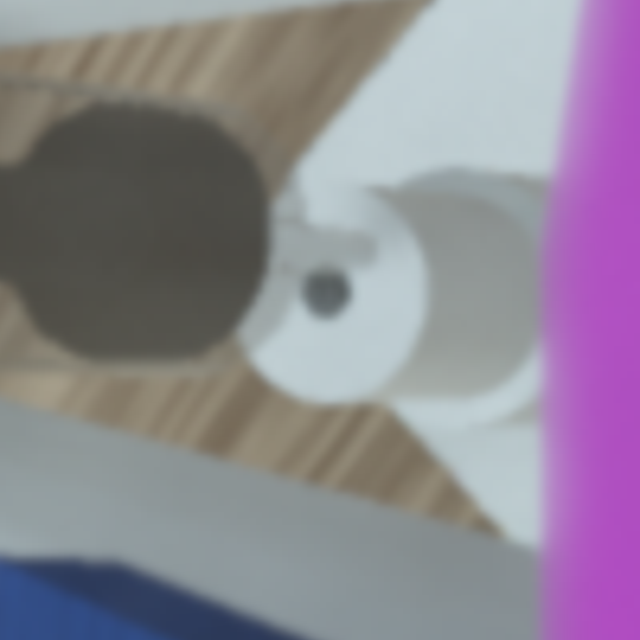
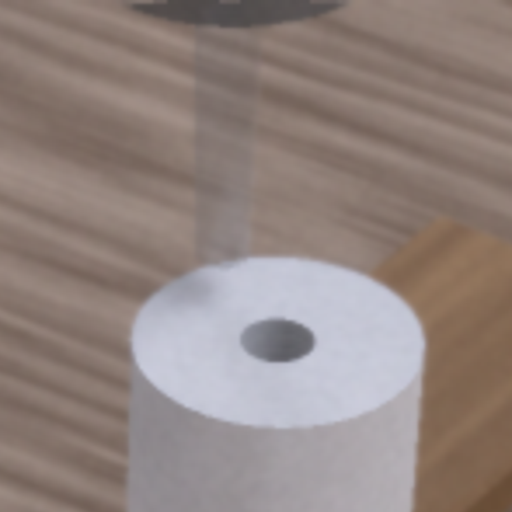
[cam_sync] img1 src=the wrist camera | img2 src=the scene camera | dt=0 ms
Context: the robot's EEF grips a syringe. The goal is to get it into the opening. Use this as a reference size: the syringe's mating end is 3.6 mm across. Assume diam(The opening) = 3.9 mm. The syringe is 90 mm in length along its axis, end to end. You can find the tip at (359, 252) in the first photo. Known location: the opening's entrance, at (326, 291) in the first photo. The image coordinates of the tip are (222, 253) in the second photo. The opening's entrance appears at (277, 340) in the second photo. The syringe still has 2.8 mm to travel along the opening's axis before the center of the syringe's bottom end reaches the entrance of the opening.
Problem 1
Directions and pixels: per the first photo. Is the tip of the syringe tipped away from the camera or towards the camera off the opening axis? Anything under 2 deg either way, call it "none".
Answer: none
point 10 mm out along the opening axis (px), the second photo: (285, 180)

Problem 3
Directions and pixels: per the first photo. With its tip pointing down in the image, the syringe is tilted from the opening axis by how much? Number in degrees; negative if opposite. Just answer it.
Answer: 1
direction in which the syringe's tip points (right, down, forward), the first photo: [0.71, 0.04, 0.70]
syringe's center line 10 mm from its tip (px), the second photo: (226, 94)
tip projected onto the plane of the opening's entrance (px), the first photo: (380, 253)
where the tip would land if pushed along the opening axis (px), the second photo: (220, 296)
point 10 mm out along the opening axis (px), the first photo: (247, 288)

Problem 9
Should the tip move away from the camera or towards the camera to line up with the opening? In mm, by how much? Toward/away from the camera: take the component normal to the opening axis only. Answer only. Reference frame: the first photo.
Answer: away, 4.0 mm

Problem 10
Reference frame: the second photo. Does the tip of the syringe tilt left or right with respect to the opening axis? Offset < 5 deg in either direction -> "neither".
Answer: neither
